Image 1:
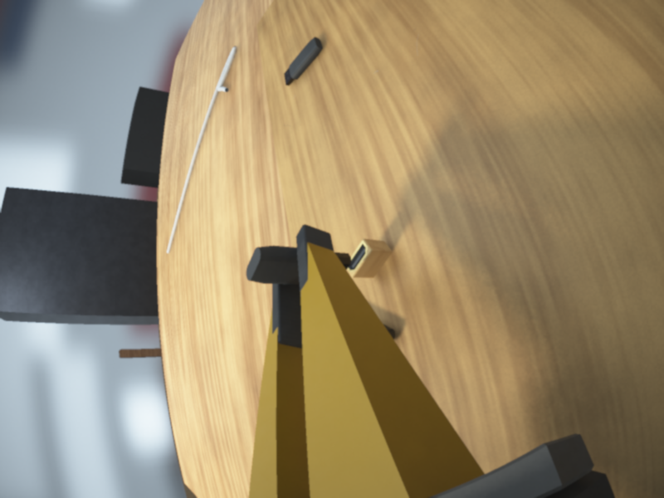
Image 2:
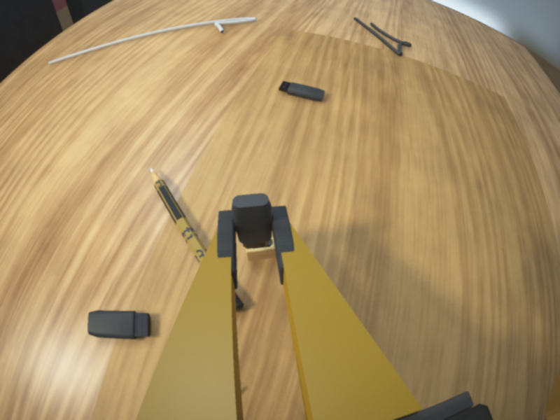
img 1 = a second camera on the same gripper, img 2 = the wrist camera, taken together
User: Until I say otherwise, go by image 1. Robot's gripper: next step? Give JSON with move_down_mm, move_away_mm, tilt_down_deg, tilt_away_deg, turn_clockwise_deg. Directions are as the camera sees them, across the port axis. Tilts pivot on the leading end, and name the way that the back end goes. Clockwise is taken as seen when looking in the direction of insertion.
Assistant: {"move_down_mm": -4.7, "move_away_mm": 0.9, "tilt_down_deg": 0, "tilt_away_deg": -2, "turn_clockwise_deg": -2}
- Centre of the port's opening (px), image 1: (357, 258)
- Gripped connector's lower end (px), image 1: (343, 268)
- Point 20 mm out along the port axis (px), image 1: (322, 256)
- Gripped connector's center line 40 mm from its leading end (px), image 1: (258, 264)
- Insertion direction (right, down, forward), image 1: [0.77, 0.06, 0.63]
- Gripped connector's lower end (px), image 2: (256, 244)
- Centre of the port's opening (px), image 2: (260, 244)
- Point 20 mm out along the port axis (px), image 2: (260, 228)
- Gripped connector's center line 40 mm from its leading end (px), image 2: (250, 203)
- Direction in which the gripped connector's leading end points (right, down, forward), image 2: [-0.02, 0.53, 0.85]
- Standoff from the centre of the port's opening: 9.0 mm
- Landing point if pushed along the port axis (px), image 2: (256, 250)
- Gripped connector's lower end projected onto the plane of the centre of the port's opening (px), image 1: (358, 268)
